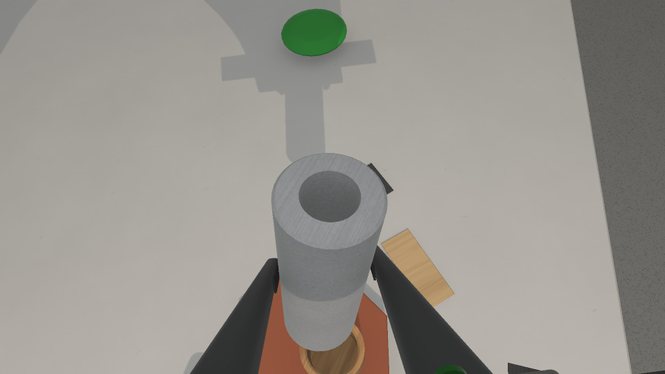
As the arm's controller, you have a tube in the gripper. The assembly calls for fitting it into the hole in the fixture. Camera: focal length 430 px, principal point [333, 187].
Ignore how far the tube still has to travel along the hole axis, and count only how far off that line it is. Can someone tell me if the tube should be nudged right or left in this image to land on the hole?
It should be nudged left.

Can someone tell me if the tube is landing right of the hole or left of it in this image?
It's landing right of it.

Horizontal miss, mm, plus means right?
1.2 mm

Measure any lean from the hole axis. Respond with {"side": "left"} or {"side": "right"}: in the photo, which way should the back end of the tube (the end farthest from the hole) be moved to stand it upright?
{"side": "left"}

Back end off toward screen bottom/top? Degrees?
Toward screen top, 6°

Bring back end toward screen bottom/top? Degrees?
Toward screen bottom, 6°

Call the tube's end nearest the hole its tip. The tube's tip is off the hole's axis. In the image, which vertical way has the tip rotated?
Down
